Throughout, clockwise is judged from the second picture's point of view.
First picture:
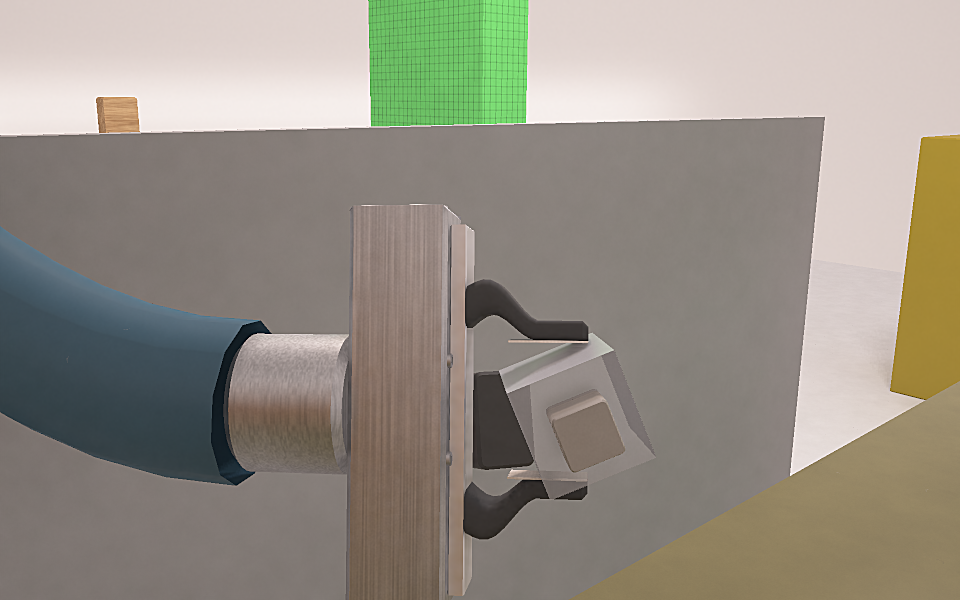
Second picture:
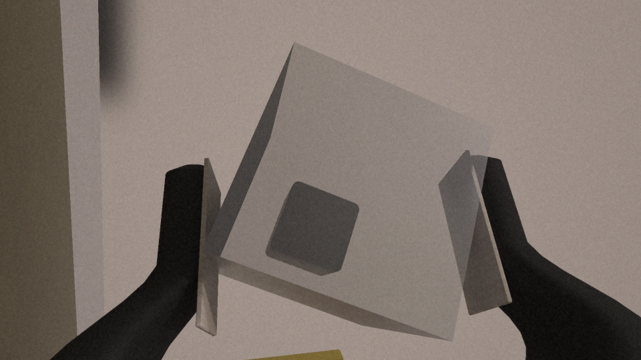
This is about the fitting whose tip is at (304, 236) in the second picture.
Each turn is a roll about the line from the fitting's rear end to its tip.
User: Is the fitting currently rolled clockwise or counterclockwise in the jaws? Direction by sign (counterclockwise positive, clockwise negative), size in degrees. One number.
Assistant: -23
